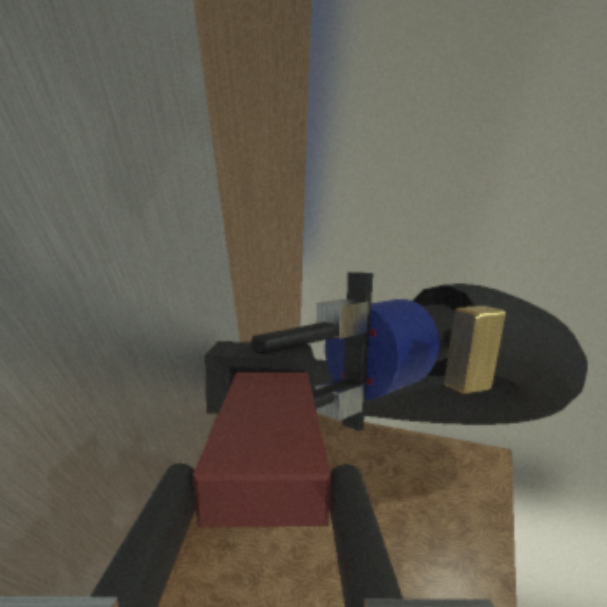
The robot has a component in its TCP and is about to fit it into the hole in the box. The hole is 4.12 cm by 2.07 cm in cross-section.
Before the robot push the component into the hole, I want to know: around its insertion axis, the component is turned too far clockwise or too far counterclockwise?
Too far counterclockwise
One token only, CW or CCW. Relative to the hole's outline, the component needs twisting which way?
CW
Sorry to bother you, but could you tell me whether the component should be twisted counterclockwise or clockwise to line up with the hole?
Clockwise
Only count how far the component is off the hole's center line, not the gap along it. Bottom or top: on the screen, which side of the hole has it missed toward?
top
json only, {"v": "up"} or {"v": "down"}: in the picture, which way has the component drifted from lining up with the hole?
{"v": "up"}
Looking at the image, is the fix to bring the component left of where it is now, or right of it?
The fix is to bring it left.
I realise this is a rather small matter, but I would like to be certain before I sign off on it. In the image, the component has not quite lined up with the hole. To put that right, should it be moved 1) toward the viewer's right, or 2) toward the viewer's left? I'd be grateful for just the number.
2
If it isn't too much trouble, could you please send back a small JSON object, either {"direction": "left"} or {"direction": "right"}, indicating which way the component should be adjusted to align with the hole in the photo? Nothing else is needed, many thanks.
{"direction": "left"}
